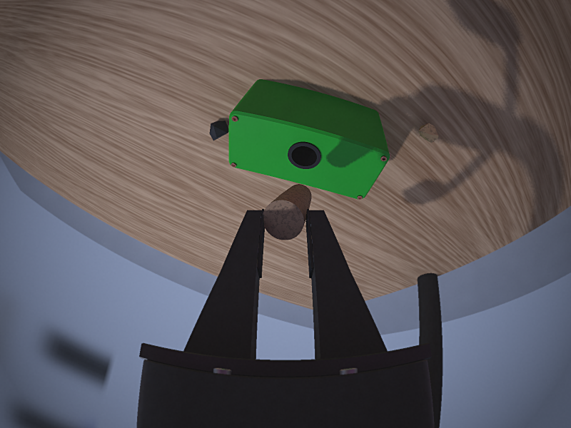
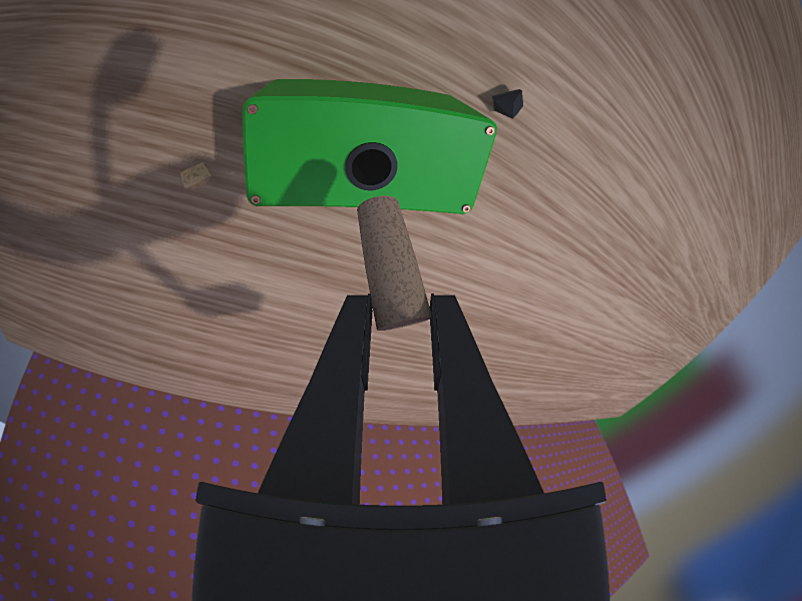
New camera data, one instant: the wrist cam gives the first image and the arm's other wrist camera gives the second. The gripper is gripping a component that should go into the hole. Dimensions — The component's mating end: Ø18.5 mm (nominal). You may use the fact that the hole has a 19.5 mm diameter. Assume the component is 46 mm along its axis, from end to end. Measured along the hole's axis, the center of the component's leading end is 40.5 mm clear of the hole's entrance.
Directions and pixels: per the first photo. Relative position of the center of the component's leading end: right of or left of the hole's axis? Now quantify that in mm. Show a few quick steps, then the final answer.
Tip at [299, 196], hole at [304, 156]
Gap along the axis ≈ 40.5 mm
Pushed straight in, it lands at [306, 157]
Its miss has a component of 2.7 px right
Scale that way ≈ 1.32 px/mm
Offset = 2.7 / 1.32 = 2.0 mm
Final answer: right, 2.0 mm
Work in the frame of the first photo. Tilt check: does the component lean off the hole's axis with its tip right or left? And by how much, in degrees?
right, 7 degrees
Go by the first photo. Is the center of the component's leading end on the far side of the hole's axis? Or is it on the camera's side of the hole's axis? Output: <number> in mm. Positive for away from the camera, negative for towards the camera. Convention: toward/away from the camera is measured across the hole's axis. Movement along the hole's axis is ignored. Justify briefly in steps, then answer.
The first photo: tip at [299, 196], hole at [304, 156]
The second photo: tip at [377, 206], hole at [371, 167]
Let g be the gap along the axis, d the offset away from the first photo's camera, and s the offset to the right in the first photo
s ≈ 2.1 mm
In the first photo it looks 25.5 mm out along the axis: 0.63 g + 0.78 d - 0.01 s = 25.5
In the second photo it looks 15.0 mm out along the axis: 0.39 g - 0.88 d - 0.27 s = 15.0
Solving: g = 40.3 mm, d = 0.2 mm
Final answer: 0.2
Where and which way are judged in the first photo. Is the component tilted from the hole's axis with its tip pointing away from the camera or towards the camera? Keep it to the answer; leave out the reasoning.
away
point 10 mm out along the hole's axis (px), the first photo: [302, 164]
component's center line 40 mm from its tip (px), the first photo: [285, 216]
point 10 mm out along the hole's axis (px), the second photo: [374, 175]
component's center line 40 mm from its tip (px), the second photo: [401, 308]
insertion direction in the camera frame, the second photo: [-0.18, -0.70, 0.69]
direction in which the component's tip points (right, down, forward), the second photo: [-0.22, -0.96, 0.18]
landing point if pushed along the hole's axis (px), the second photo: [367, 167]
